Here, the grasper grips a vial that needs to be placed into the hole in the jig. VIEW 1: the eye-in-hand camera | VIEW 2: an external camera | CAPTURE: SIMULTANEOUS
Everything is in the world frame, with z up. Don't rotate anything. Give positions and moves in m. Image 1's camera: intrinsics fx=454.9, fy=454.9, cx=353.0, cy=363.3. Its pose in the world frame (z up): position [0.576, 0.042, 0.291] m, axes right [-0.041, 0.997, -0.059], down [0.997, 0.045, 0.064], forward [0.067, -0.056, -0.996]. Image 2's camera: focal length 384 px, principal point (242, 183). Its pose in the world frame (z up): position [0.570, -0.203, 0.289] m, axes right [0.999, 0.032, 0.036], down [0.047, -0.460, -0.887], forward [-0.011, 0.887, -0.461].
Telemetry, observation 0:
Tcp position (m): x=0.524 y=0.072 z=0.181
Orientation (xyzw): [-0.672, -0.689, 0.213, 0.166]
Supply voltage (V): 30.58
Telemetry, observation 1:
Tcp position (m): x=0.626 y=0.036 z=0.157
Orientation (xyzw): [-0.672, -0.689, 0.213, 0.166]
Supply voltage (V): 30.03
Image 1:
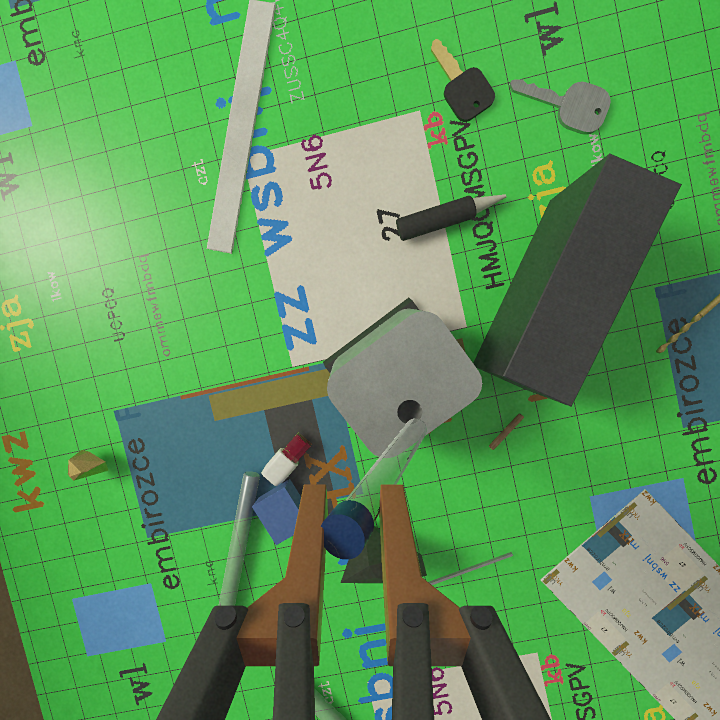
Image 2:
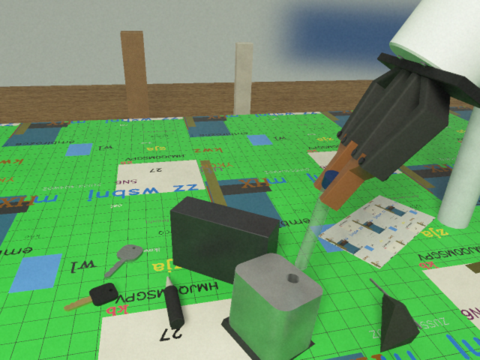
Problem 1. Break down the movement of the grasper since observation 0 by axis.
x=0.102 y=-0.036 z=-0.024
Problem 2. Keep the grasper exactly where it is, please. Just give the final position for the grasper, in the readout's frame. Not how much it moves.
x=0.626 y=0.036 z=0.157
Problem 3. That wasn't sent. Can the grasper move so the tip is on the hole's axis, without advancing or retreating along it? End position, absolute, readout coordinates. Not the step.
x=0.621 y=0.034 z=0.157
